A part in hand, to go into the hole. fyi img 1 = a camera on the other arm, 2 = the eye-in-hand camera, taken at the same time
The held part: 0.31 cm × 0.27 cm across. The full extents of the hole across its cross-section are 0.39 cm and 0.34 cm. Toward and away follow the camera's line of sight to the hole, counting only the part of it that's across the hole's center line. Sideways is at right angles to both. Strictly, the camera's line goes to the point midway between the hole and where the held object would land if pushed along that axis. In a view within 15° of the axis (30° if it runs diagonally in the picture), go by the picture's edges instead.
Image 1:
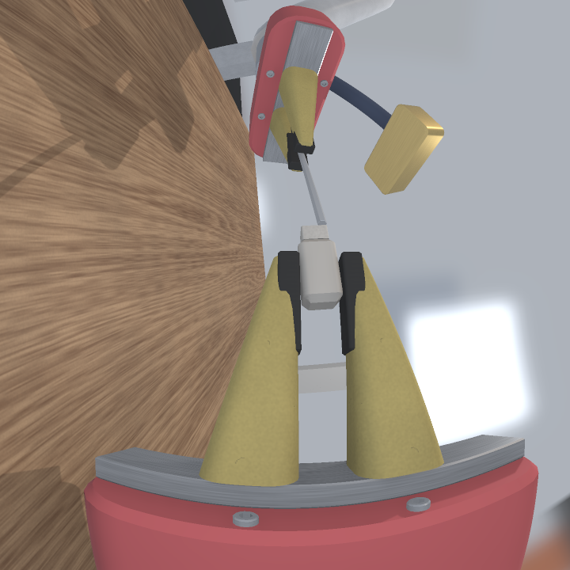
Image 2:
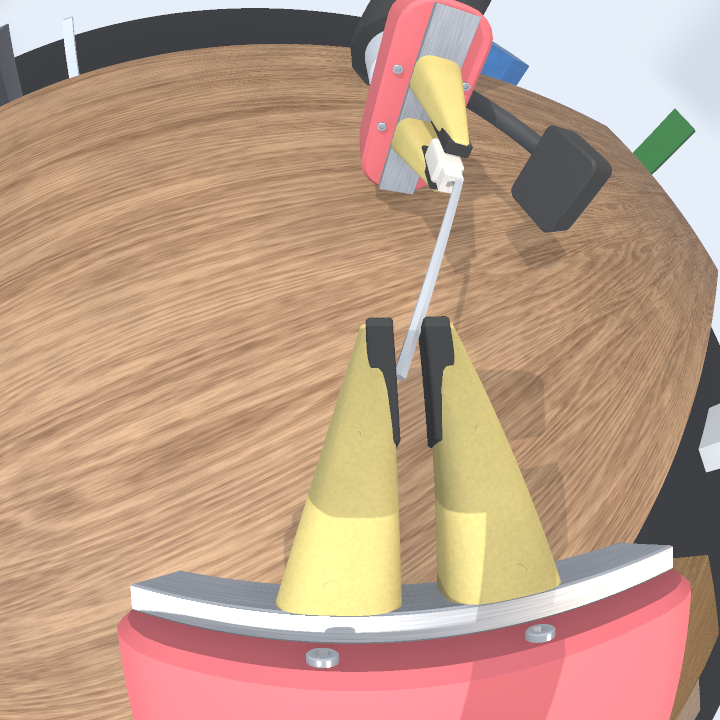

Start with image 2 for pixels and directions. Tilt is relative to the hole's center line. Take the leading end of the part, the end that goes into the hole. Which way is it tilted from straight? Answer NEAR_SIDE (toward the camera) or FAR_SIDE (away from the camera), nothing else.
FAR_SIDE
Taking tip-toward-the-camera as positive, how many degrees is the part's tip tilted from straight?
-13 degrees
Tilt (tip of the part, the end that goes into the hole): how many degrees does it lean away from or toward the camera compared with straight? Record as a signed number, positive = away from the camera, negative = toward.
13°
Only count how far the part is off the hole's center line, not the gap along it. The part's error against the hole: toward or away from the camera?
Toward
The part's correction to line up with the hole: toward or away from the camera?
Away
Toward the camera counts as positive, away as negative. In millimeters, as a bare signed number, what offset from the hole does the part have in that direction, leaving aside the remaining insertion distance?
1.7
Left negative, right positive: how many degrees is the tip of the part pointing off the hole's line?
17°
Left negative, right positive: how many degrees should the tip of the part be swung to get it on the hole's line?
-17°
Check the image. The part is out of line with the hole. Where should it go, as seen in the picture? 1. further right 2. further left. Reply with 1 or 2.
2
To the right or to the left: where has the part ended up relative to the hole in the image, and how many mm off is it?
To the right, 2.8 mm
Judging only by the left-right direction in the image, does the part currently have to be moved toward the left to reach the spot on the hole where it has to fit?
Yes
